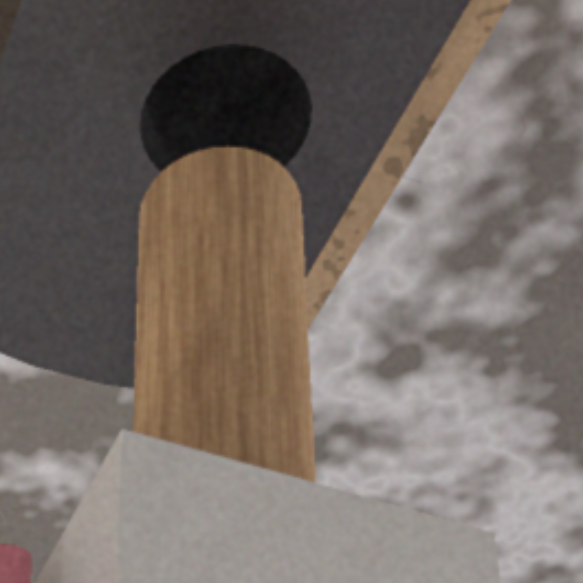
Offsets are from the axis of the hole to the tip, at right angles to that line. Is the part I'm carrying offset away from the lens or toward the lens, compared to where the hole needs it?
It's offset away from the lens.
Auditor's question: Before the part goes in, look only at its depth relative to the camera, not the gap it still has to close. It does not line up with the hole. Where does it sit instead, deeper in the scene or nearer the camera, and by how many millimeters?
Deeper in the scene, 1.3 mm
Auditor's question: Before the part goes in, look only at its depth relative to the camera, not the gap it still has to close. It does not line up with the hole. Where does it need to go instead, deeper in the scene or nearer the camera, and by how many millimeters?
Nearer the camera, 1.3 mm
